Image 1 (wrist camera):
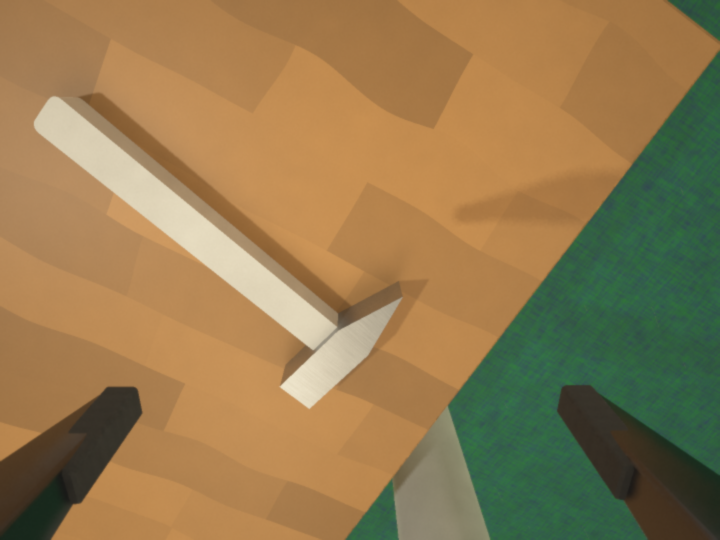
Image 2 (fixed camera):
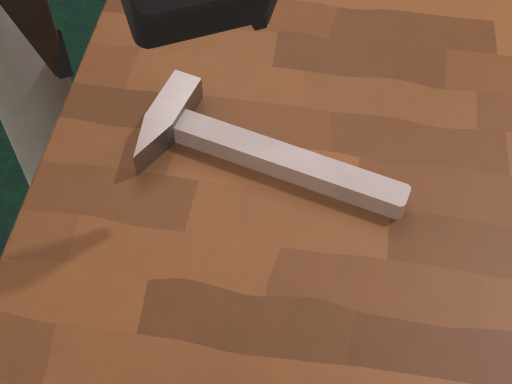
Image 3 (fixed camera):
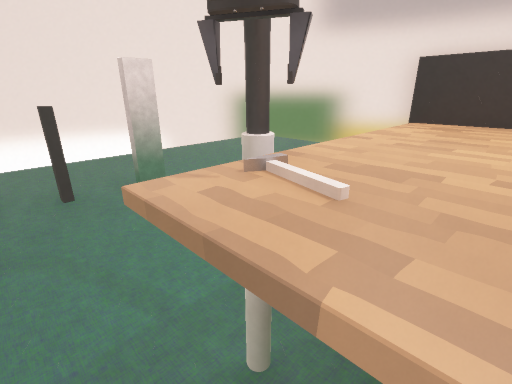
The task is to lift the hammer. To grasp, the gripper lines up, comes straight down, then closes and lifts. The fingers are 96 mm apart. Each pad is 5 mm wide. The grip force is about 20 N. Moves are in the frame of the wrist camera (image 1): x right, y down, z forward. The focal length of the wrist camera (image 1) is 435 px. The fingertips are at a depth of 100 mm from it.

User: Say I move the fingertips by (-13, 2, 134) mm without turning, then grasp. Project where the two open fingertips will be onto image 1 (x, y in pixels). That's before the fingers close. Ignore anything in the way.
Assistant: (242, 328) and (421, 328)

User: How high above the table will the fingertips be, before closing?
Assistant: 10 mm

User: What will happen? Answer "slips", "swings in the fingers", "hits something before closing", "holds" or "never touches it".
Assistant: holds
